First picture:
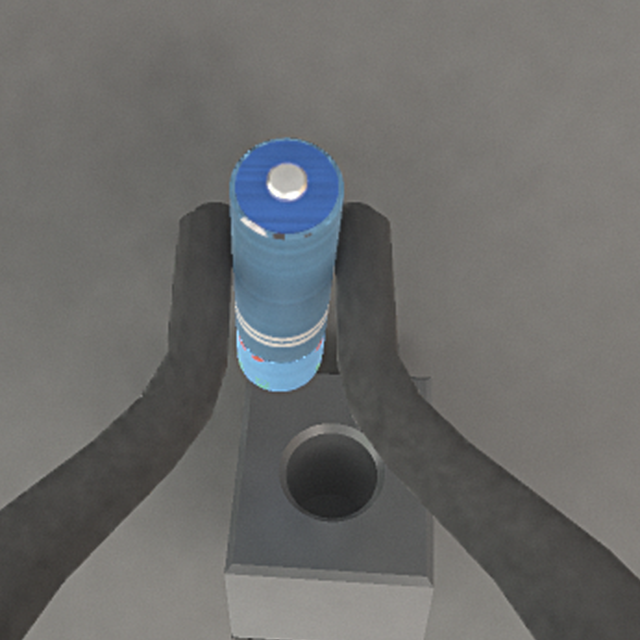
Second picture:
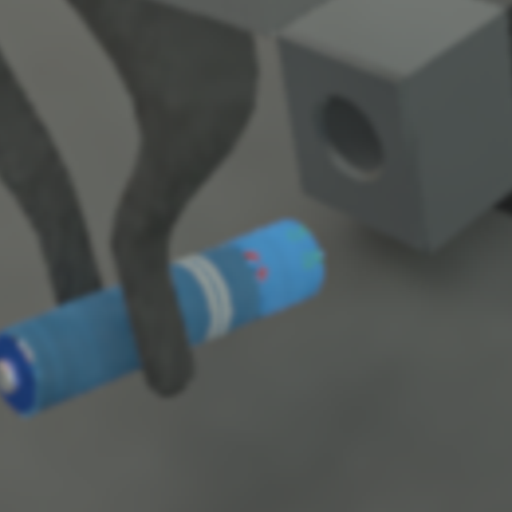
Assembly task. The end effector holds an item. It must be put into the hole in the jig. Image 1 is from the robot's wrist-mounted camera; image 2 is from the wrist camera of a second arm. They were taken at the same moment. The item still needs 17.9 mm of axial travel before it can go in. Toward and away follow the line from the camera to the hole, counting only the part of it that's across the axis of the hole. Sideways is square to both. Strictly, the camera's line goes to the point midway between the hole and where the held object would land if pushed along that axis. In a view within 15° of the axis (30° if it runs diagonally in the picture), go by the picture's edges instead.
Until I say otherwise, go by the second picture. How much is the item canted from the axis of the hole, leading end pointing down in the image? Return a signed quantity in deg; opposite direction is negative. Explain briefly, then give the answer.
Leading end at (298, 257)
30 mm back along its center line: (112, 333)
If it were straight, that would be at (124, 385)
The difference has a component of 49.4 px up in the image
At about 8.26 px/mm, that's 49.4 / 8.26 = 6.0 mm
Its back end leans asin(6.0 / 30) = 12° that way, so its leading end points down in the image
Final answer: 12

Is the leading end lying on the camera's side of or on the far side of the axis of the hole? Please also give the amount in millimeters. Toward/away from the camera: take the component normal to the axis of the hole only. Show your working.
The second picture: leading end at (298, 257), hole at (348, 137)
The first picture: leading end at (279, 351), hole at (331, 471)
Let g be the gap along the axis, d the offset away from the second picture's camera, and s the offset downward in the second picture
s ≈ 9.4 mm
In the second picture it looks 14.3 mm out along the axis: 0.84 g + 0.55 d - 0.01 s = 14.3
In the first picture it looks -6.9 mm across the axis (right is positive): 0.75 d - 0.66 s = -6.9
Solving: g = 17.7 mm, d = -0.9 mm
Final answer: Camera's side, 0.9 mm

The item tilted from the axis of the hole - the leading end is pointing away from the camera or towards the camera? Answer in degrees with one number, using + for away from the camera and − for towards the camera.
7
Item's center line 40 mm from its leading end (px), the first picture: (286, 205)
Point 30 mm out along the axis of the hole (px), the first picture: (336, 343)
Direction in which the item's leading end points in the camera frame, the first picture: [-0.03, 0.50, 0.87]
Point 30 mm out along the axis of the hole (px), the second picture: (188, 247)
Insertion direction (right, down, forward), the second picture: [0.67, -0.38, 0.63]
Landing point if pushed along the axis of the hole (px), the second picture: (389, 191)
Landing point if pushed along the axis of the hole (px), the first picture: (282, 424)

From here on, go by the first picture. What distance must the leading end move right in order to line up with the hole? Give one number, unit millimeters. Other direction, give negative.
6.6

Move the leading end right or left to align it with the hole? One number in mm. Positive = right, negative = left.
6.6
